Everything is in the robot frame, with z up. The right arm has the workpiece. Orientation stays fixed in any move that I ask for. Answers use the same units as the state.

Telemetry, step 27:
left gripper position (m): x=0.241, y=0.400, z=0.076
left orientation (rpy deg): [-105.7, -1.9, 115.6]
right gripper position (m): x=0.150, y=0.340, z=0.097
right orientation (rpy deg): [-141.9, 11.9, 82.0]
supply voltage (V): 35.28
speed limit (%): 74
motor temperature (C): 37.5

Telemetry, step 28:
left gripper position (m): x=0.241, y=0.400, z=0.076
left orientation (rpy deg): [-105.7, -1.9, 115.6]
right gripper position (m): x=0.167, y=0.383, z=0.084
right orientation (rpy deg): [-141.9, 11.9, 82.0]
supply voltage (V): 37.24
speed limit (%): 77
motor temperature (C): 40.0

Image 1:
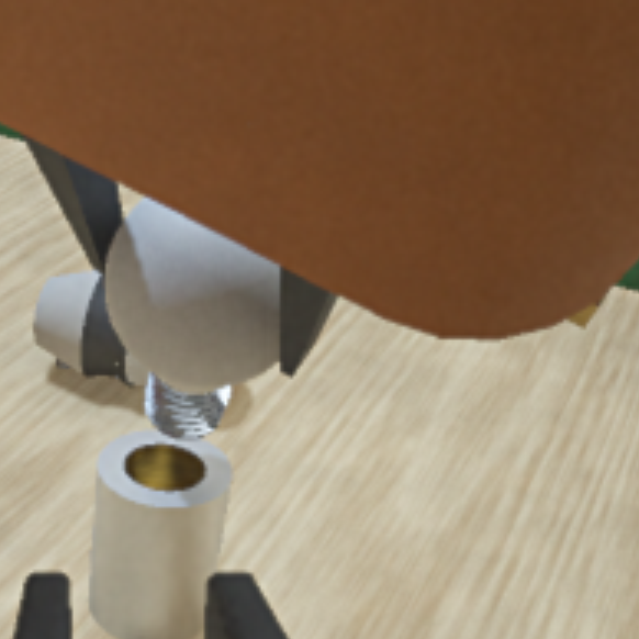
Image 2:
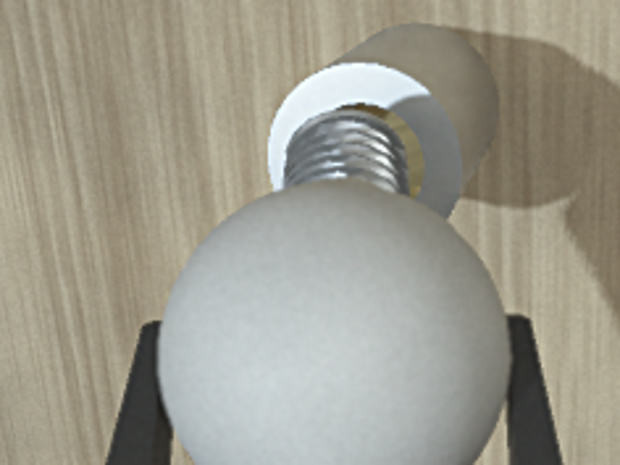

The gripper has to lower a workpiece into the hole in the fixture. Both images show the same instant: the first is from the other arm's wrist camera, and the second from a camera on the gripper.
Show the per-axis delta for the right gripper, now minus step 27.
x=0.017, y=0.043, z=-0.013
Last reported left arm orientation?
[-105.7, -1.9, 115.6]
